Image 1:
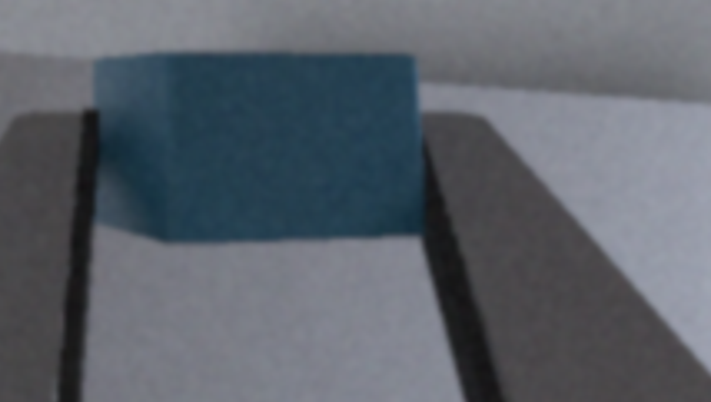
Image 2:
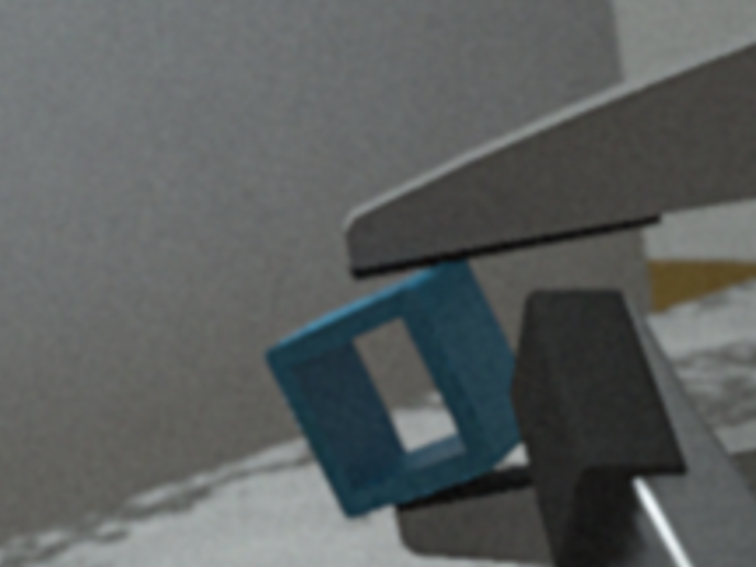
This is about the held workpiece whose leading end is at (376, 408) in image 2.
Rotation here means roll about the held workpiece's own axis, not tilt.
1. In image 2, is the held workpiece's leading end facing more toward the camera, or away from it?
Toward

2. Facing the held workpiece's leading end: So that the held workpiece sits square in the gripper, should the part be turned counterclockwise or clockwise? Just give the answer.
Clockwise

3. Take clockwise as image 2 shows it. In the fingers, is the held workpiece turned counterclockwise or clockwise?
Counterclockwise

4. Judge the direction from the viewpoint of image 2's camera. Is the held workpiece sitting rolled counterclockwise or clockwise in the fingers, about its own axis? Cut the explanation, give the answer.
Counterclockwise

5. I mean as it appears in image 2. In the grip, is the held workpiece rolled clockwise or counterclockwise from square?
Counterclockwise
